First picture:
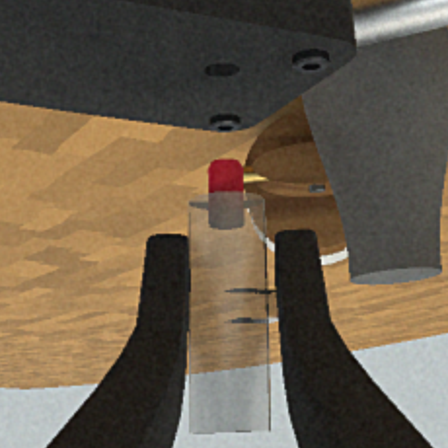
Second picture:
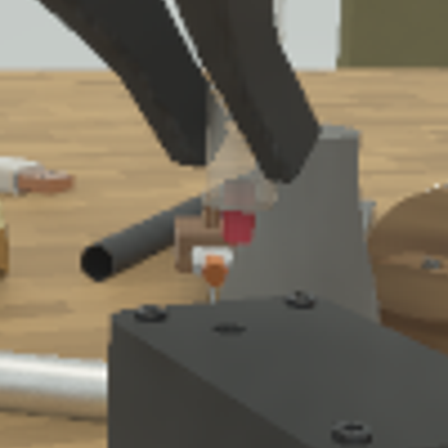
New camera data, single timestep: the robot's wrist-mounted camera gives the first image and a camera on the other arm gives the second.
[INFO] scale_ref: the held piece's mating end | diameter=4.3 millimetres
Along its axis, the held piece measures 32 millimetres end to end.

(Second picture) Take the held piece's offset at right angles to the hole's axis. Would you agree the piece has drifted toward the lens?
No

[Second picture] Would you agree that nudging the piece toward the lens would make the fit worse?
No

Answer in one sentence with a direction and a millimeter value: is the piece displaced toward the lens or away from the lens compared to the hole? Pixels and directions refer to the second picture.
It is displaced 1.1 mm away from the lens.

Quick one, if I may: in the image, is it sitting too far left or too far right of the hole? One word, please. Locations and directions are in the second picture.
right

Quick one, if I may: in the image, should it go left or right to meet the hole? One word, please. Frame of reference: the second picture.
left
